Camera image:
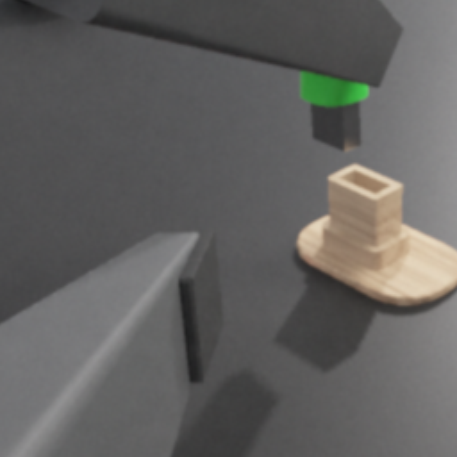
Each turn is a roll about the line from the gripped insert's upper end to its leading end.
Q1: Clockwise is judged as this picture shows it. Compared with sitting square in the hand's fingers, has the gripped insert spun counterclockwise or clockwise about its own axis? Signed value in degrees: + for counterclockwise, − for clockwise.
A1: -3.8

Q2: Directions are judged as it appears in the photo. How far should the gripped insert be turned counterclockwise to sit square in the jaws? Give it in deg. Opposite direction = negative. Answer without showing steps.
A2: 3.8
